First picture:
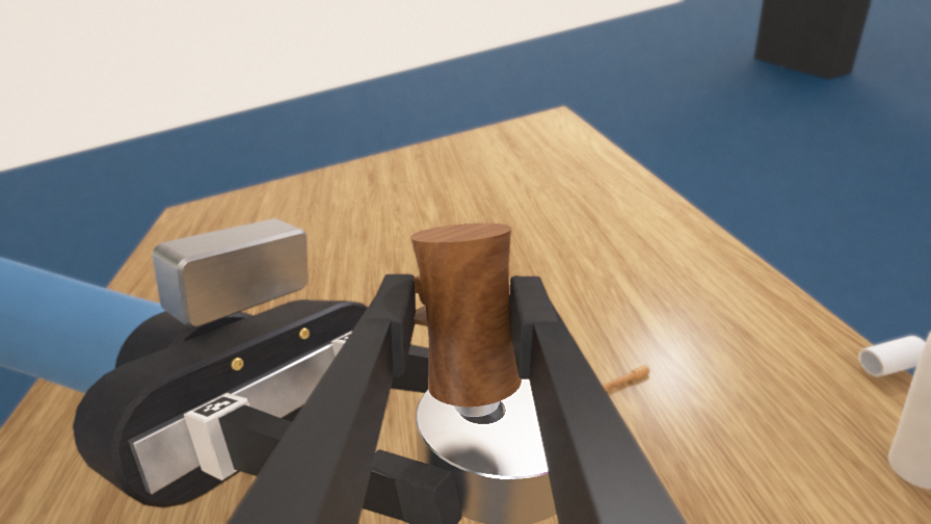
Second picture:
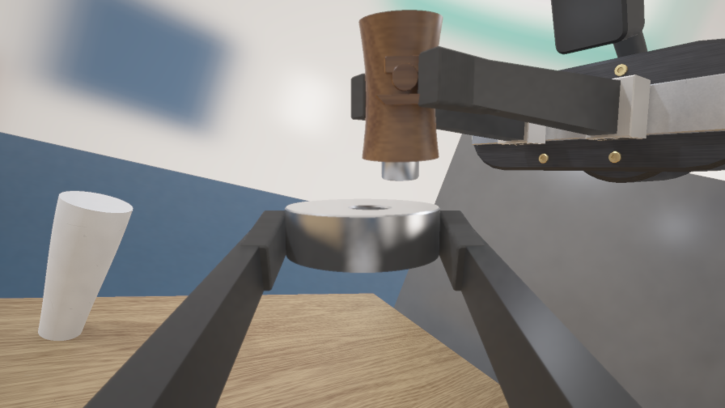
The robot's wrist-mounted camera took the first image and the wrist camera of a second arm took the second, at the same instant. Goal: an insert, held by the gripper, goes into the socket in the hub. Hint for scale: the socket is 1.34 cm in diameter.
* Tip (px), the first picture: (476, 404)
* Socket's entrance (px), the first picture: (481, 408)
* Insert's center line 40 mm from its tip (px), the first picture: (463, 264)
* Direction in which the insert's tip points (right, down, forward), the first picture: [0.09, 0.97, 0.23]
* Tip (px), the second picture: (400, 177)
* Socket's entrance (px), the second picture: (370, 207)
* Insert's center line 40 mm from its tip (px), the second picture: (400, 51)
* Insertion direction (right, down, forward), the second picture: [0.00, 0.99, 0.10]
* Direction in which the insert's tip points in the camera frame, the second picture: [0.02, 0.97, 0.25]
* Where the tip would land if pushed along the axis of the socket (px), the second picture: (399, 205)
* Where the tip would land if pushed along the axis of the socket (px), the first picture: (476, 433)
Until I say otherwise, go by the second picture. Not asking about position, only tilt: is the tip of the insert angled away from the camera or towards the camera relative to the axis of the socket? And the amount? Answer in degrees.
Away, 8°
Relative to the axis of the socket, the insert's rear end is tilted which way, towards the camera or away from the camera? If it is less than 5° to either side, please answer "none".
Towards
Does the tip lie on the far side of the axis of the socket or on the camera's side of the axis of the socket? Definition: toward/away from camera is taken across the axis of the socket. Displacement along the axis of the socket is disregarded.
Far side
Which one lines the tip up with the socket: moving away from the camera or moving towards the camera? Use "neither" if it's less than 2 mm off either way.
Towards
